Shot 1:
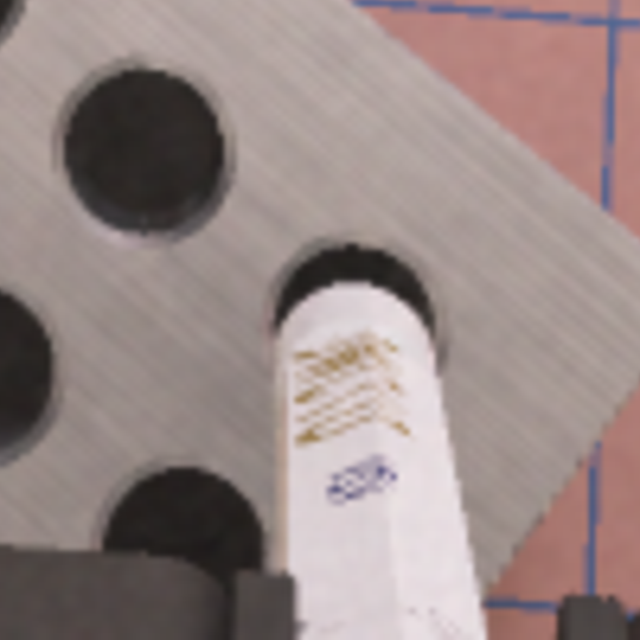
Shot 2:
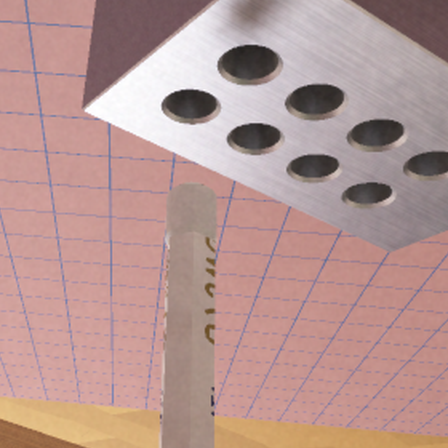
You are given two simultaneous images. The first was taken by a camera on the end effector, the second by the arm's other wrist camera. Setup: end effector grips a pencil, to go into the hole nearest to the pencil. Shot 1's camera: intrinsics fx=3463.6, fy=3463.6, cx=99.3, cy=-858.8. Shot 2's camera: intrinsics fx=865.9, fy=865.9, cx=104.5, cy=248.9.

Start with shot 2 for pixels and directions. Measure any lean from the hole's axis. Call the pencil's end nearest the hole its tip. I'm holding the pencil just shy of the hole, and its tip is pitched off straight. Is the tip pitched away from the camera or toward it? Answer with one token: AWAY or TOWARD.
AWAY

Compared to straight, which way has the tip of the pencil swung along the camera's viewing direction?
Away from the camera

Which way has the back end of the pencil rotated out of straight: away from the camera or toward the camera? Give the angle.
Toward the camera, 8°

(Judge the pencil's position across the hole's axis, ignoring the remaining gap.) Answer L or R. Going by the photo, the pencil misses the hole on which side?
R

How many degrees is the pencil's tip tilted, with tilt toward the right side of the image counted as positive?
-2°

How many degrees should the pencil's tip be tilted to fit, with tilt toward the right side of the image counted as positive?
2°
